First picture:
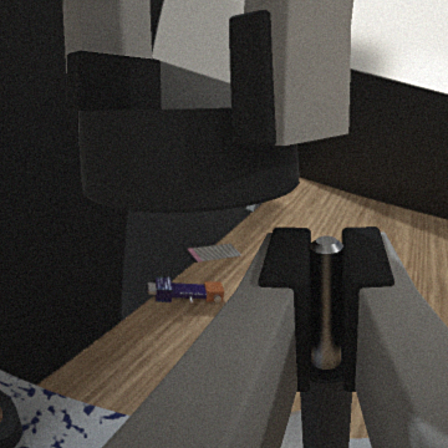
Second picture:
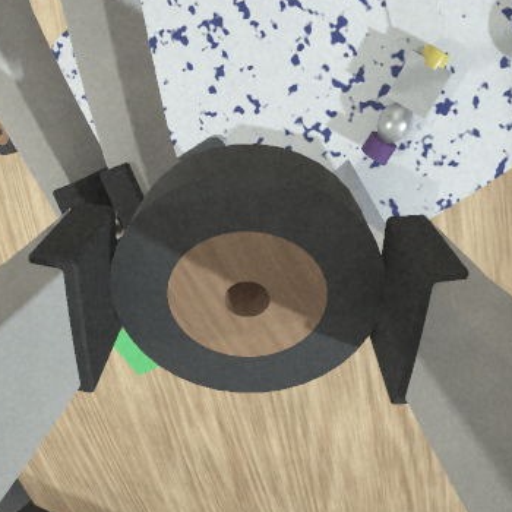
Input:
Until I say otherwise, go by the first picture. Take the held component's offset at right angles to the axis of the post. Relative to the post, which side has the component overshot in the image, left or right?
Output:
Left
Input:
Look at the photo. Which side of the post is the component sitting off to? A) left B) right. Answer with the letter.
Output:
A
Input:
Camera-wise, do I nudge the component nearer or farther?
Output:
nearer
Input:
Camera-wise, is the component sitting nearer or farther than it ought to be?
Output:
farther
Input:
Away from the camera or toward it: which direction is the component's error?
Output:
Away from the camera.
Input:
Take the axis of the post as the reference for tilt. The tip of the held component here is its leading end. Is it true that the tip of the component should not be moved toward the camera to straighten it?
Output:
Yes
